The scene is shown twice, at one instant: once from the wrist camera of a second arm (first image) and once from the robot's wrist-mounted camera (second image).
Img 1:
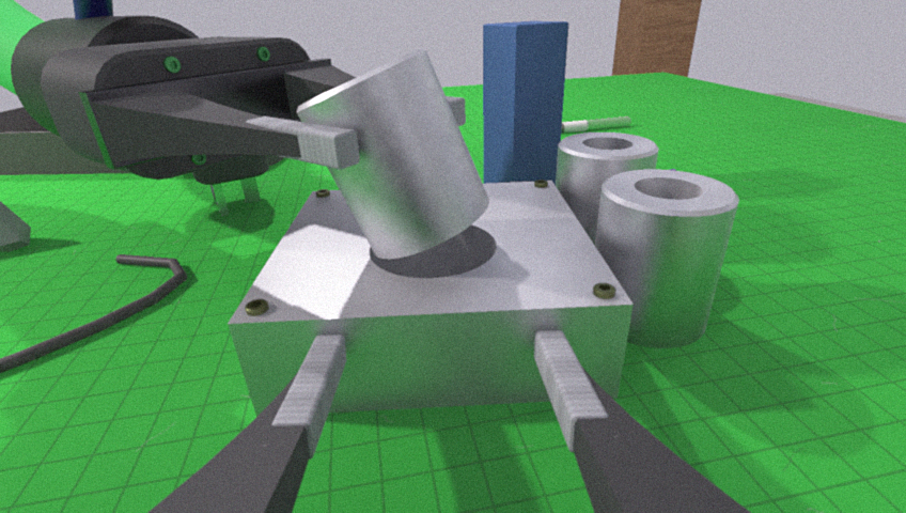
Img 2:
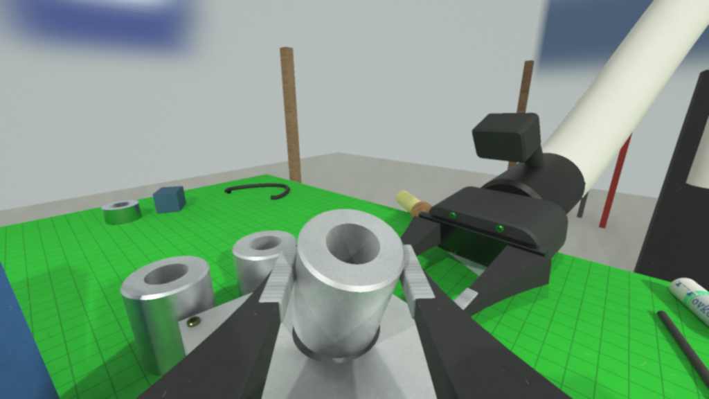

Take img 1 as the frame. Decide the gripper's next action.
Swing the held tube's upper end 21° right and 5° toward the camera, pivoting on its leading end. Then push it straight in.
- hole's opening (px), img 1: [432, 245]
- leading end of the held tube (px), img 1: [430, 224]
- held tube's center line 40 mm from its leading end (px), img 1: [369, 98]
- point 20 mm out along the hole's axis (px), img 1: [429, 184]
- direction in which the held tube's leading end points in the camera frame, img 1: [0.40, 0.84, 0.37]
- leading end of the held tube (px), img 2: [336, 313]
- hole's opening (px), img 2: [336, 326]
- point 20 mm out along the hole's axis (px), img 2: [335, 288]
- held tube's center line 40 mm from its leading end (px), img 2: [350, 253]
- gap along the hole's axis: 0.73 cm
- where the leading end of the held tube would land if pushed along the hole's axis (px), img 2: [336, 326]
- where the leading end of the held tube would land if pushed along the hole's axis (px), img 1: [432, 245]
